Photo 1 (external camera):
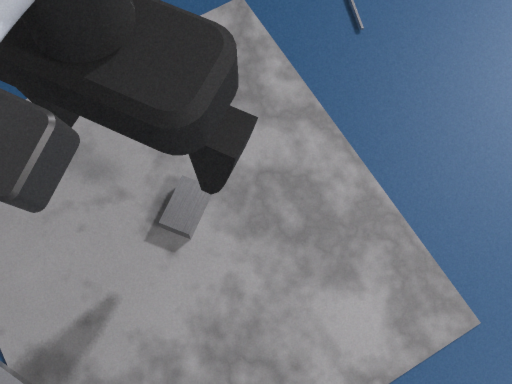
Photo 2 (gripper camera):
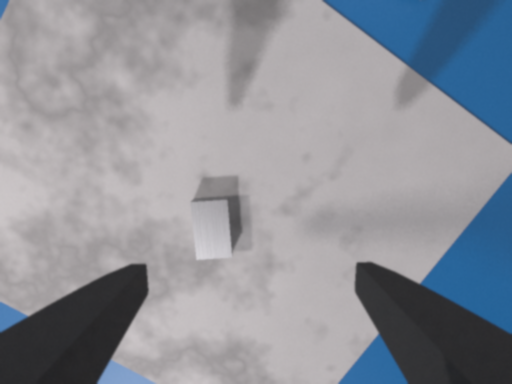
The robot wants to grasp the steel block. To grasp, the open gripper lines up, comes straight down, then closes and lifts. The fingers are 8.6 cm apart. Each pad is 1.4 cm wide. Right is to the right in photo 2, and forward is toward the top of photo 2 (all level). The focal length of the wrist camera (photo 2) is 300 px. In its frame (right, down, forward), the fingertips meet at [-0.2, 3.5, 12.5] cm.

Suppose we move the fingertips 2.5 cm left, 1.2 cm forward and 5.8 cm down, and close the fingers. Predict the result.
It's held firmly, and lifts cleanly.

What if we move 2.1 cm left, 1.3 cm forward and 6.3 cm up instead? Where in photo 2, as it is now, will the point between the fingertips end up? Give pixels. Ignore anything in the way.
[148, 368]

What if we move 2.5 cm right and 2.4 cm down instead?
[301, 253]

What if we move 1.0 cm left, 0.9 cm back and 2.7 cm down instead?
[232, 268]

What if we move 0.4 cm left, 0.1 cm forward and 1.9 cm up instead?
[241, 299]
